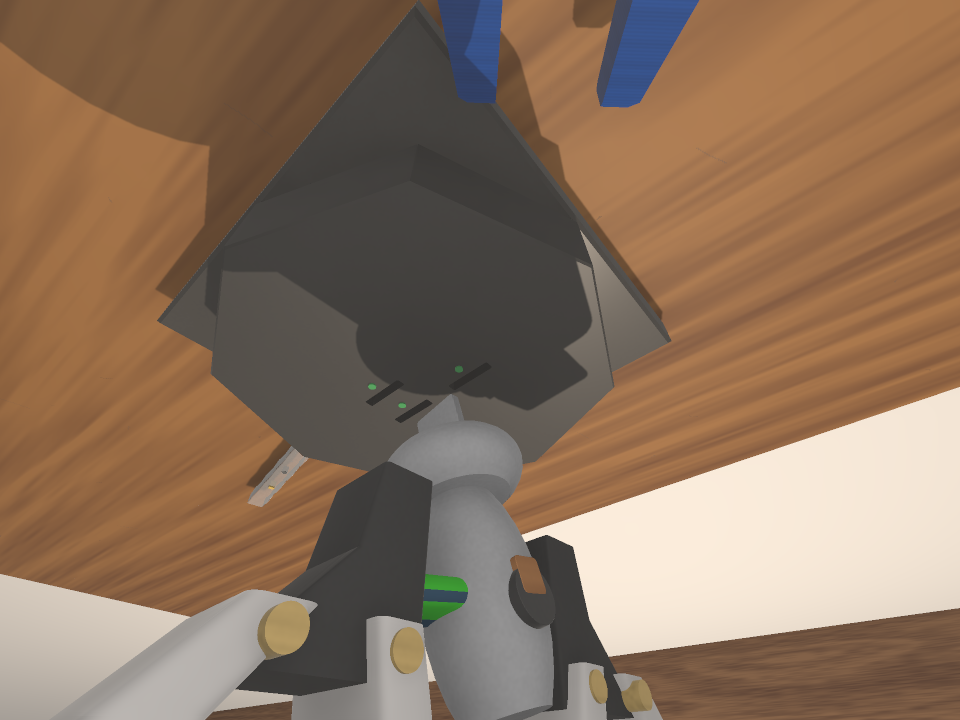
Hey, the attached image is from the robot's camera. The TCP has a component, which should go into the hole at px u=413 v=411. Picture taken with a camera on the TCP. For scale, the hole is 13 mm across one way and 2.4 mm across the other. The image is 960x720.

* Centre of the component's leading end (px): (436, 409)
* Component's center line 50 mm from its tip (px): (491, 644)
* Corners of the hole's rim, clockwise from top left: (394, 419), (426, 399), (433, 403), (400, 423)
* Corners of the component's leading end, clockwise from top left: (417, 422), (450, 393), (456, 396), (423, 424)
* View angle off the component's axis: 52°
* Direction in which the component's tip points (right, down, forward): [-0.24, -0.69, 0.68]
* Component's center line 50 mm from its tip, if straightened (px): (421, 654)
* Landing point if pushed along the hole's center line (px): (438, 382)
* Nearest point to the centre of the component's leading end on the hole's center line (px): (410, 438)

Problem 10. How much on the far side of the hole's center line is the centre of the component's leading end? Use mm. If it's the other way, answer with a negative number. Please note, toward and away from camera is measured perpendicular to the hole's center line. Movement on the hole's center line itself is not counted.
-13

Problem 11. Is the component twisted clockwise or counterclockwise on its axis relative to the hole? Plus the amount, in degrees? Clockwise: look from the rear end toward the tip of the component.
Counterclockwise, 3°

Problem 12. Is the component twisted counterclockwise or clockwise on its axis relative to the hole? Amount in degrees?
Counterclockwise, 3°

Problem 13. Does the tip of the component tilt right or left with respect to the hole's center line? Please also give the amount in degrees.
Left, 13°

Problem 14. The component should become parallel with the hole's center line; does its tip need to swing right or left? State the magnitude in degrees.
Right, 13°

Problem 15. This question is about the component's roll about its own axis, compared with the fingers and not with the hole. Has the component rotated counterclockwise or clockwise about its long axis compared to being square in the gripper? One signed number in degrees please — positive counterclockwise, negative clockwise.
1
